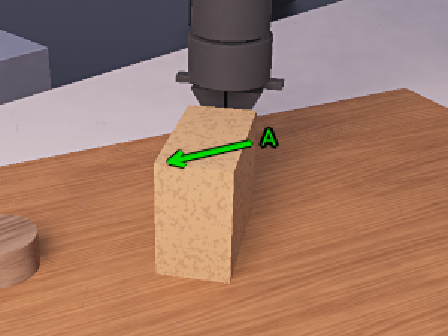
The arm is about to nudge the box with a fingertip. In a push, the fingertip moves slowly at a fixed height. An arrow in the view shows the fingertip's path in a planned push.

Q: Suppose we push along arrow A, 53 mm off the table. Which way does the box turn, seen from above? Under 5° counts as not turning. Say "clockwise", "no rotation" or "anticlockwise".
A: anticlockwise
